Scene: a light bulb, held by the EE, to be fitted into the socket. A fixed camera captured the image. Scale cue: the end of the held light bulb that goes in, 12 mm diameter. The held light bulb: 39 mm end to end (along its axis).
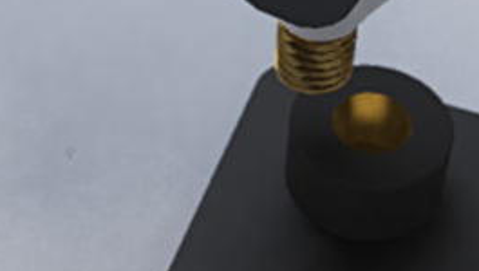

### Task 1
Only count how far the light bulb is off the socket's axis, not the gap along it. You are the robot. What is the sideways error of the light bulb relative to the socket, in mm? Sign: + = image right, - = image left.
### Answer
-10.0 mm

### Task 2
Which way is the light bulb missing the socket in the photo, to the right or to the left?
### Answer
It's missing it to the left.

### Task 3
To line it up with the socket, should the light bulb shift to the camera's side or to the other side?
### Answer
the other side

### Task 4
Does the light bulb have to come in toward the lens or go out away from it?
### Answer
out

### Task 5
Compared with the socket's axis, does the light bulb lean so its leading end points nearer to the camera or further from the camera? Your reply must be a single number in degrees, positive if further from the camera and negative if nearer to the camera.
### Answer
0

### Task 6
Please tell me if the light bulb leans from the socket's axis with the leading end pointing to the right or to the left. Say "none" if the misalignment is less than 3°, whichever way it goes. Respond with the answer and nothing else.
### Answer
none
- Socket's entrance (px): (372, 123)
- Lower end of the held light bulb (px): (313, 67)
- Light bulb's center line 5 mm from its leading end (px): (315, 44)
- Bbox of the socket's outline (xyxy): [332, 93, 411, 154]
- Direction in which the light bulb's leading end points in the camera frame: [-0.06, 0.71, 0.70]
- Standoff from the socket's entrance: 12.1 mm
